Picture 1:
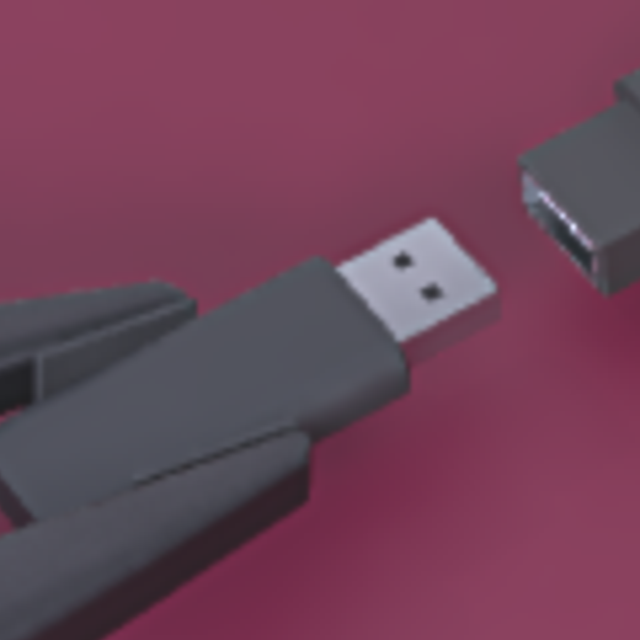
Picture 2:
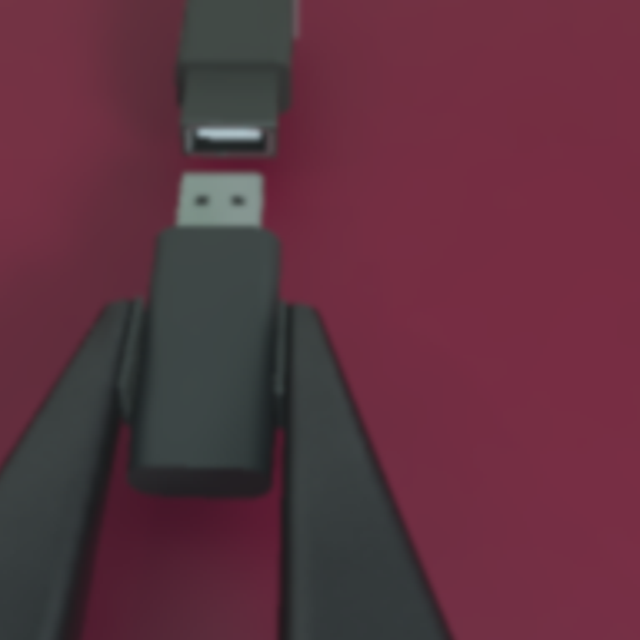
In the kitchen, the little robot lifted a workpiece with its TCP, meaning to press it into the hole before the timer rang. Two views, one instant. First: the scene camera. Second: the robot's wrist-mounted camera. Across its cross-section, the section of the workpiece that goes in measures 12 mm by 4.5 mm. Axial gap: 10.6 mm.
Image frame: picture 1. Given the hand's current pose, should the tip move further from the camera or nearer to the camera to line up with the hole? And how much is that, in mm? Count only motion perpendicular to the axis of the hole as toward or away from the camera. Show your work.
Picture 1: tip at (468, 267), hole at (560, 227)
Picture 2: tip at (223, 183), hole at (228, 141)
Let g be the gap along the axis, d the offset away from picture 1's camera, and s the offset downward in picture 1
s ≈ -0.8 mm
In picture 1 it looks 9.8 mm out along the axis: 0.95 g + 0.32 d = 9.8
In picture 2 it looks -0.2 mm across the axis (right is positive): -0.57 d + 0.82 s = -0.2
Solving: g = 10.6 mm, d = -0.8 mm
=> Further, 0.8 mm
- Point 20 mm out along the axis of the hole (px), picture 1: (389, 319)
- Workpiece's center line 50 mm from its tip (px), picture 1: (29, 501)
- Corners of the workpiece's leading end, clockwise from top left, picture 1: (433, 214), (499, 287), (504, 319), (439, 247)
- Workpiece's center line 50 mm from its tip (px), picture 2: (200, 471)
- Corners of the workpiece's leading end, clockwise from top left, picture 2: (182, 172), (263, 173), (264, 194), (185, 193)
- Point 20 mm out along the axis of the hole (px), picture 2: (220, 234)
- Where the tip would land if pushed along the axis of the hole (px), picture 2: (227, 136)
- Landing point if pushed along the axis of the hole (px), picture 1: (559, 219)
